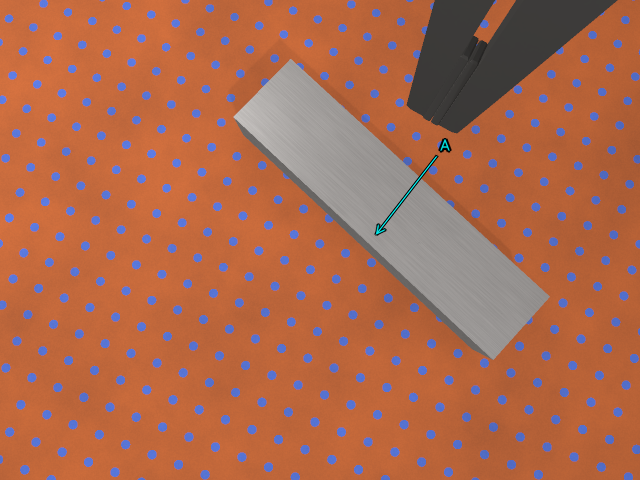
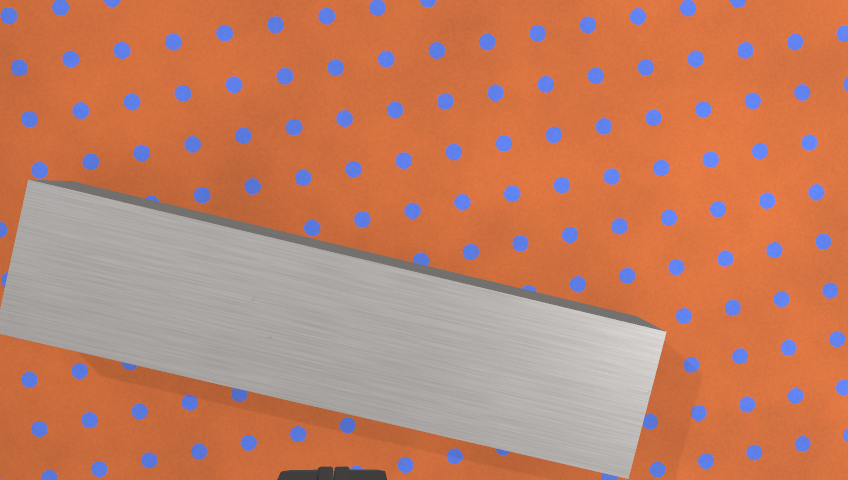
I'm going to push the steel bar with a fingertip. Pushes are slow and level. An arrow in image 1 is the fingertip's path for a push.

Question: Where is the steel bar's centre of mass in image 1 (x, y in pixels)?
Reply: (384, 209)
